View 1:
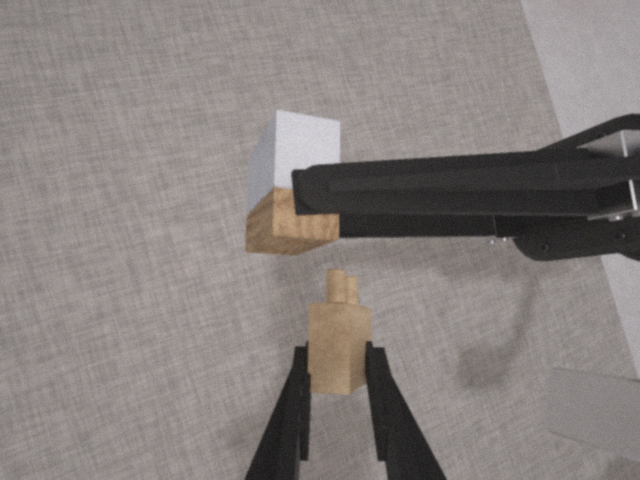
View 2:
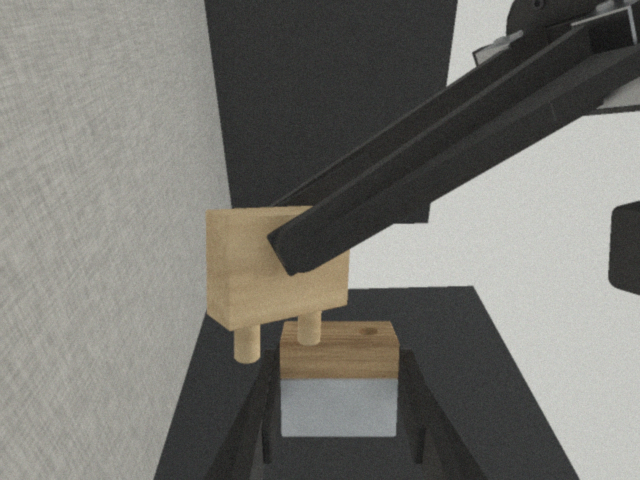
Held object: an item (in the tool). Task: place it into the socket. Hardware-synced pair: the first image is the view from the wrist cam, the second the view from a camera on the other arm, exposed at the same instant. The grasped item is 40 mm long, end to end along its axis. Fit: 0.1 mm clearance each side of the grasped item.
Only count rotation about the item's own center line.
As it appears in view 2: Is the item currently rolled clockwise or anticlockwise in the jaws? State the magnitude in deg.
Anticlockwise, 17 degrees
